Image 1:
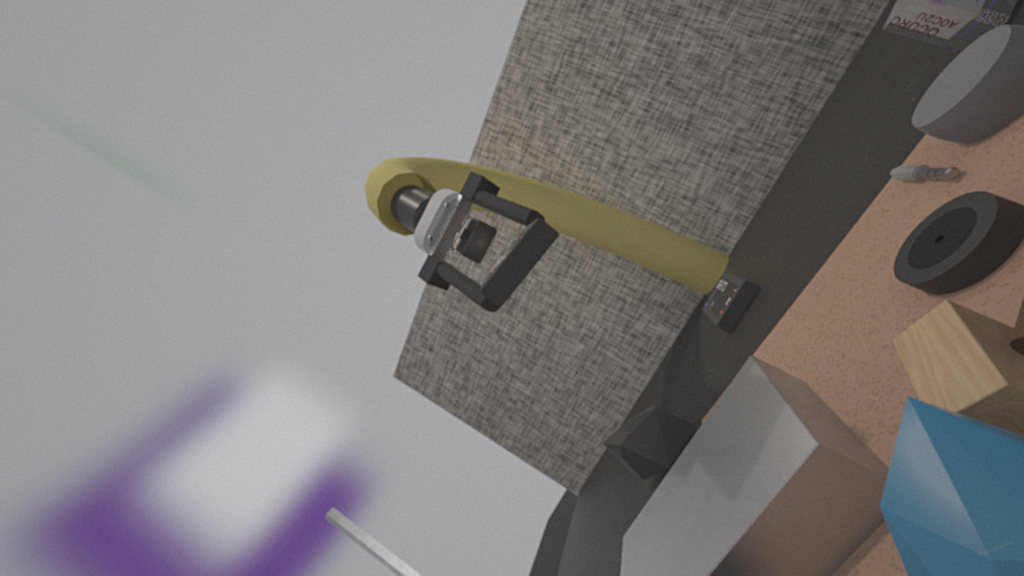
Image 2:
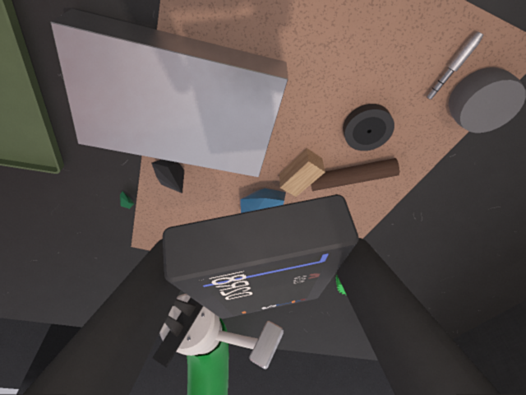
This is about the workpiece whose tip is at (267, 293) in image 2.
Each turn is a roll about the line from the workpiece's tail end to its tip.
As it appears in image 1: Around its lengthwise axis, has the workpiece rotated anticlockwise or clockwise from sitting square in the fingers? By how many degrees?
clockwise, 11°
